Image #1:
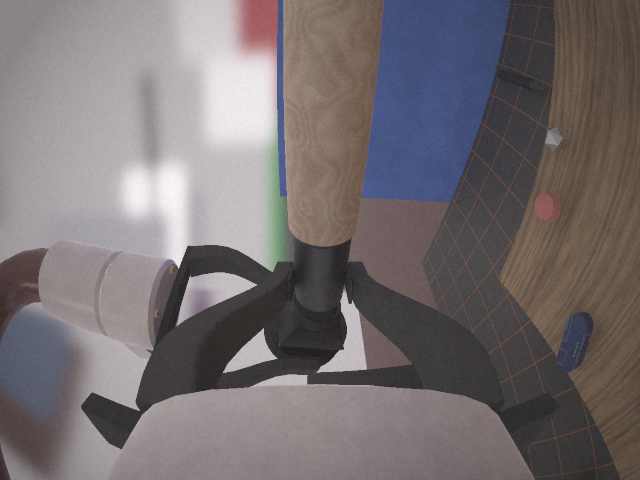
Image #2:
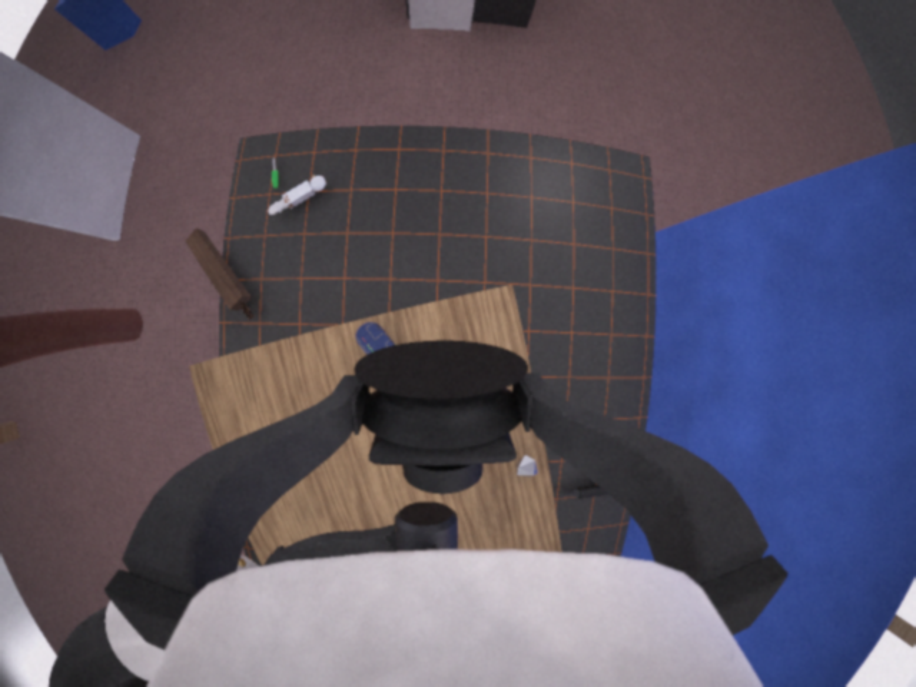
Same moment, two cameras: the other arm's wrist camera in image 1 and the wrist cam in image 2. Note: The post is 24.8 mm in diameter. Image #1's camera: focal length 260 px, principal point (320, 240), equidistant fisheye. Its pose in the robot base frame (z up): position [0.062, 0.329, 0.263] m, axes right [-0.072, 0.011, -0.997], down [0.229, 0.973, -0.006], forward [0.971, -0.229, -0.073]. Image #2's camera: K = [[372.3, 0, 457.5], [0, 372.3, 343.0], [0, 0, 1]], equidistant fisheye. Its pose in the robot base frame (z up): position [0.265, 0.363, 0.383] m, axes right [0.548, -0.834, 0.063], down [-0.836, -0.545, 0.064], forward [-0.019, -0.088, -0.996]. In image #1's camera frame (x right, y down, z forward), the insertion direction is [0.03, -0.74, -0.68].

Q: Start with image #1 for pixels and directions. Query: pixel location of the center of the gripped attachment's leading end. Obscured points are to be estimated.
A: (317, 301)
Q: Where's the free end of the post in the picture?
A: (318, 294)
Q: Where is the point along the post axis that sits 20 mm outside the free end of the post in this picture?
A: (317, 313)
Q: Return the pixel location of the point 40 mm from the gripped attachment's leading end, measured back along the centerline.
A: (303, 331)
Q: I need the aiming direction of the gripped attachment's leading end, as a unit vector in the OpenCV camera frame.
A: [0.26, -0.72, -0.65]
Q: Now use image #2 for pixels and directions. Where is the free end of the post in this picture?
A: (425, 512)
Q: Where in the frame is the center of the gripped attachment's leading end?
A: (442, 470)
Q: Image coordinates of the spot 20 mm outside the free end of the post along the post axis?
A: (423, 466)
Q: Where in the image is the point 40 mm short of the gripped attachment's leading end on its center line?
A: (441, 370)
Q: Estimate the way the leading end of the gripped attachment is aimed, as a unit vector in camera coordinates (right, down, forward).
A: [0.00, 0.96, 0.27]
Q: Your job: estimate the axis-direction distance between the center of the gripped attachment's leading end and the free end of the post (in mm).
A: 18.3 mm
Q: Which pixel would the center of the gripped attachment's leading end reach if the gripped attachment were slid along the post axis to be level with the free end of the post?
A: (444, 512)
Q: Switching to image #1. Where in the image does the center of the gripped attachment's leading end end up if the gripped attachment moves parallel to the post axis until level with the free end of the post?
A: (318, 283)
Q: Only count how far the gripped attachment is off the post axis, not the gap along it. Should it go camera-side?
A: Yes.
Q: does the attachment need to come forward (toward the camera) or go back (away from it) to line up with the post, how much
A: forward, 7.2 mm
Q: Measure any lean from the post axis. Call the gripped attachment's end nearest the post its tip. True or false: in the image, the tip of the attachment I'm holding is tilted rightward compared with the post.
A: True
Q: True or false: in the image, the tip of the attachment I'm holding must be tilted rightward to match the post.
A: False
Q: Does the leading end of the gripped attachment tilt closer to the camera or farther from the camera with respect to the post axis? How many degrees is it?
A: farther, 1°
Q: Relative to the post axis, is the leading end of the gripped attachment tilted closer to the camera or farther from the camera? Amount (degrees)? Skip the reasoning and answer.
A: farther, 1°
